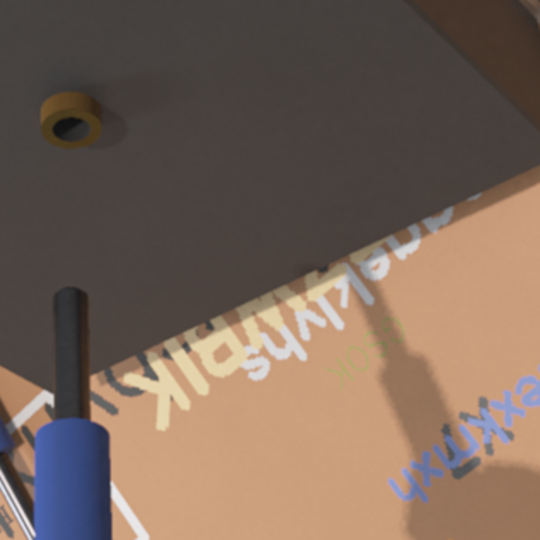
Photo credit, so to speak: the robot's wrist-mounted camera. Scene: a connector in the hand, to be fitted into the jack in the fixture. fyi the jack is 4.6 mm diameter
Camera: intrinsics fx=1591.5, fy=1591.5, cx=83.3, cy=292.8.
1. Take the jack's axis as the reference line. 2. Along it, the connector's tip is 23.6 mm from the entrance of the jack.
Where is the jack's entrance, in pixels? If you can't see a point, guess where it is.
(71, 129)
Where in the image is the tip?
(70, 293)
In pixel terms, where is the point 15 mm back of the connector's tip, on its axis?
(72, 411)
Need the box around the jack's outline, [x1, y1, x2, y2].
[52, 116, 90, 141]
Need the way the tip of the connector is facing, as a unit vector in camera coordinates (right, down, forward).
[-0.01, -0.83, 0.56]
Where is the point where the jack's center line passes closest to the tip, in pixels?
(73, 293)
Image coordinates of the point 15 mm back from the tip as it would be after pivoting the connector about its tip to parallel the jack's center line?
(72, 411)
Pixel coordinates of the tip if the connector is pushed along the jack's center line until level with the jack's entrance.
(69, 129)
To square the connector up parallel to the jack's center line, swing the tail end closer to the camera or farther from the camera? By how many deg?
0°
